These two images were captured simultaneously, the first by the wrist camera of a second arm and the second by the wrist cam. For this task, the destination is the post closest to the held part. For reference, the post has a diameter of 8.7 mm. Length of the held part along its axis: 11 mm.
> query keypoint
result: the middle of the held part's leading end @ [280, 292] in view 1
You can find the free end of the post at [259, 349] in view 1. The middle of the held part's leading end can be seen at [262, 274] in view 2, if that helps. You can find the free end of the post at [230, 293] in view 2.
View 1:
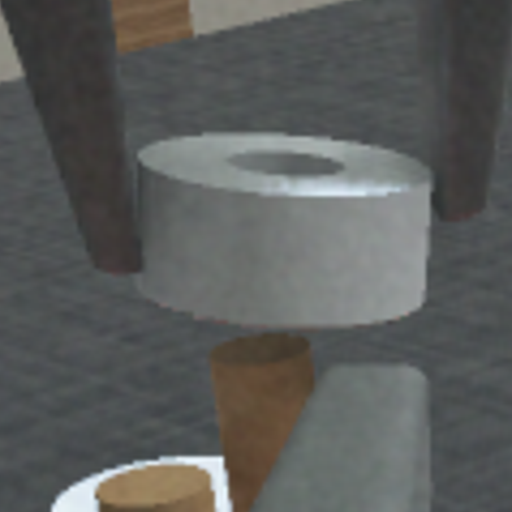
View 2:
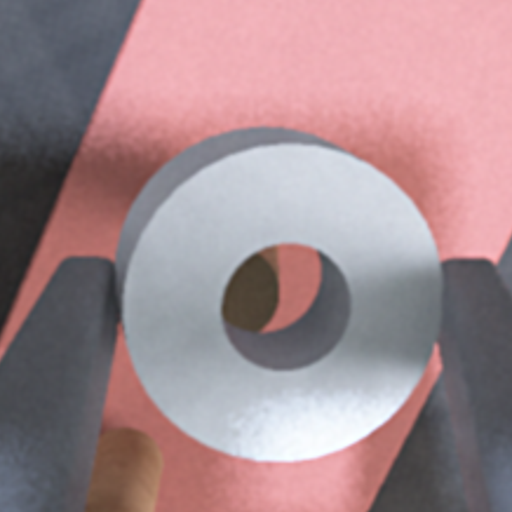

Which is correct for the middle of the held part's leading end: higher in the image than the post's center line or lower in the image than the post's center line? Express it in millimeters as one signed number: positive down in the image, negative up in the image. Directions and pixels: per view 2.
-3

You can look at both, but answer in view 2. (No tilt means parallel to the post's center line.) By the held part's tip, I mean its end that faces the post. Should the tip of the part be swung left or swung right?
It should be swung right.

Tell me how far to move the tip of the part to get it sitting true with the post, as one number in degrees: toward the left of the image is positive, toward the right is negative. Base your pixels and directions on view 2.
-9.7°

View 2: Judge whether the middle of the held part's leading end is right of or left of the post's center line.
Right

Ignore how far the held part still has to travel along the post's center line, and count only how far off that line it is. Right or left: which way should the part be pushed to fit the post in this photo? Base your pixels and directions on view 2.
It should be pushed to the left.
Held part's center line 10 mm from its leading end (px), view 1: [285, 178]
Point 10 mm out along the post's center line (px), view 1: [244, 236]
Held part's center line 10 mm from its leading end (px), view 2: [283, 303]
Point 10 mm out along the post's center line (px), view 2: [226, 324]
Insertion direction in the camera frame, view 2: [-0.01, -0.29, 0.96]
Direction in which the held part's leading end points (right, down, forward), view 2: [-0.18, -0.28, 0.94]
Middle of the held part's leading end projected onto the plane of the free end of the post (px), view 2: [262, 263]
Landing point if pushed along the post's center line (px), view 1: [286, 335]

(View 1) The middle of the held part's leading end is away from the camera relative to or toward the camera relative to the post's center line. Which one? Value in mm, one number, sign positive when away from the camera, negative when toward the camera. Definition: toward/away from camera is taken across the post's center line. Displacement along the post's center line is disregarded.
3

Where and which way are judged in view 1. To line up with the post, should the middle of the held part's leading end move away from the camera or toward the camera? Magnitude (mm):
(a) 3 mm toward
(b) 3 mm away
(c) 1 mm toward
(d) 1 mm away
a
